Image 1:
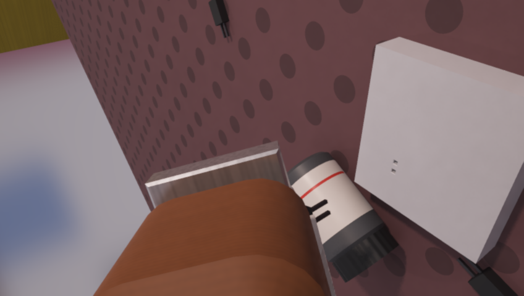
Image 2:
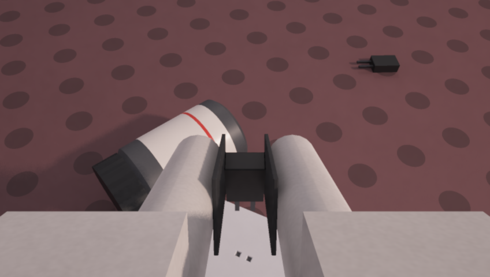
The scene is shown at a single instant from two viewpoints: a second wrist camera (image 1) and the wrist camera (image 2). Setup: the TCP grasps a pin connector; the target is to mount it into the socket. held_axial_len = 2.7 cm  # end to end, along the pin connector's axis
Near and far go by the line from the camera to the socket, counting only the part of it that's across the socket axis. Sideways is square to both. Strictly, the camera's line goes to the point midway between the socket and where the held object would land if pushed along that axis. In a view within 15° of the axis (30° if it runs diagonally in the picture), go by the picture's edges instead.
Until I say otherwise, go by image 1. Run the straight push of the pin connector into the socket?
No. Turn the pin connector 24° clockwise, as seen from its rear end. Then push it straight in.

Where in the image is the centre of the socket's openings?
[394, 167]

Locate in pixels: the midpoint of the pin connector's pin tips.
[327, 206]

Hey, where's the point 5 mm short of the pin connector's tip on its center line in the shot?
[318, 212]

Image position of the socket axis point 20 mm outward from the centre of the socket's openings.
[364, 184]

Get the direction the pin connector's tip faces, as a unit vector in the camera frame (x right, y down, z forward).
[0.80, -0.37, 0.47]

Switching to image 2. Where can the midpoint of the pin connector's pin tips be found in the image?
[244, 208]

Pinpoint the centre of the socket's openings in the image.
[243, 256]

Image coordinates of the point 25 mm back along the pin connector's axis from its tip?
[244, 165]

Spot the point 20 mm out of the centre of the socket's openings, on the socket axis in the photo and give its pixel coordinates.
[244, 236]

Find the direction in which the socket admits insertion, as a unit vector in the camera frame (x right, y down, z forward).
[-0.02, 0.63, 0.78]

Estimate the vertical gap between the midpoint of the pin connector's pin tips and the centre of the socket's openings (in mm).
43 mm

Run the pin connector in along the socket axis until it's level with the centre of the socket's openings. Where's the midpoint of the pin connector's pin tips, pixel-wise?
[243, 256]

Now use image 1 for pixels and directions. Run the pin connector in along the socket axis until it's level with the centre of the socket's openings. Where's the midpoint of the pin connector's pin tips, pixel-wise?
[394, 167]
